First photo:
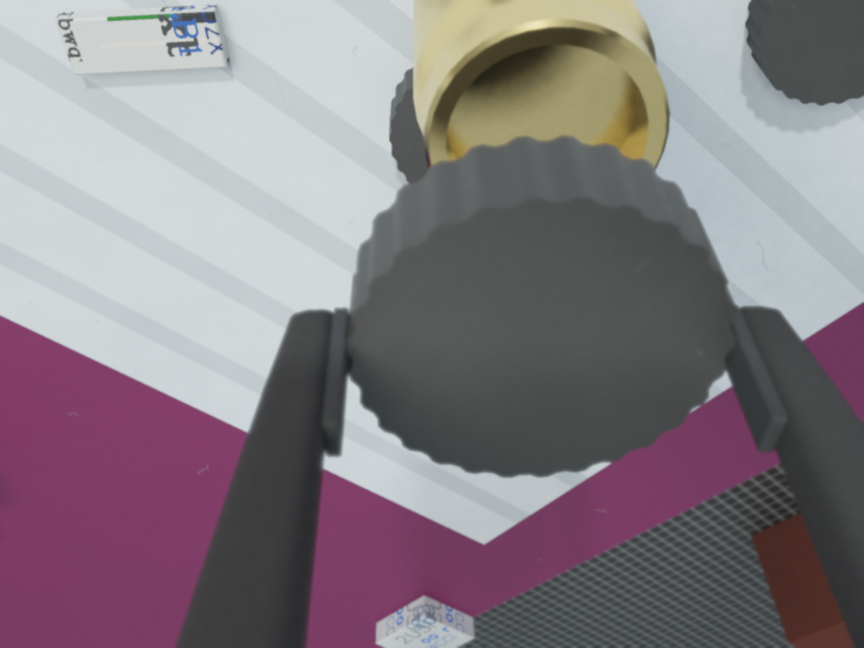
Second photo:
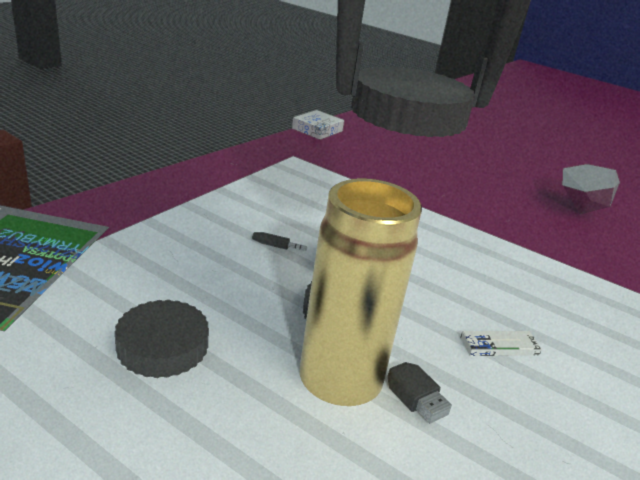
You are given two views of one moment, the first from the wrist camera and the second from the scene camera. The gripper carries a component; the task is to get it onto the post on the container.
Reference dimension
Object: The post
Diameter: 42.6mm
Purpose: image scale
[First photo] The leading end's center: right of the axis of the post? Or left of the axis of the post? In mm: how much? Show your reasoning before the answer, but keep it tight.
Leading end at (528, 293), post at (546, 142)
Gap along the axis ≈ 39.6 mm
Pushed straight on, it lands at (504, 146)
Its miss has a component of 41.8 px left
Scale that way ≈ 5.84 px/mm
Offset = 41.8 / 5.84 = 7.2 mm
Answer: Left, 7.2 mm
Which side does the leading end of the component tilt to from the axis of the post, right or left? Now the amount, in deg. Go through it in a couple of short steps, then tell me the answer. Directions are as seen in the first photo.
Leading end at (528, 293)
10 mm back along its center line: (536, 342)
If it were straight, that would be at (536, 343)
The difference has a component of 0.0 px right
At about 7.81 px/mm, that's 0.0 / 7.81 = 0.0 mm
Its back end leans asin(0.0 / 10) = 0° that way
Answer: 0 degrees
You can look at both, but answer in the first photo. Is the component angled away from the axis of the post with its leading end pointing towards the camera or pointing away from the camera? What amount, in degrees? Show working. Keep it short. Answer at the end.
If it were straight, the component would be seen about 41° from end-on
It's seen about 41° from end-on
Its back end leans 41 - 41 = 0°
Answer: 0 degrees
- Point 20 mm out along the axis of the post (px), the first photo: (562, 208)
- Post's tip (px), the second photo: (375, 198)
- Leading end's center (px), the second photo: (408, 114)
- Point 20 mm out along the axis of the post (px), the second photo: (383, 157)
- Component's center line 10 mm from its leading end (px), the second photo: (413, 91)
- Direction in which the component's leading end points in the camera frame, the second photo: [-0.12, 0.85, 0.51]
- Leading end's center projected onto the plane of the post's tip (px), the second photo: (391, 198)
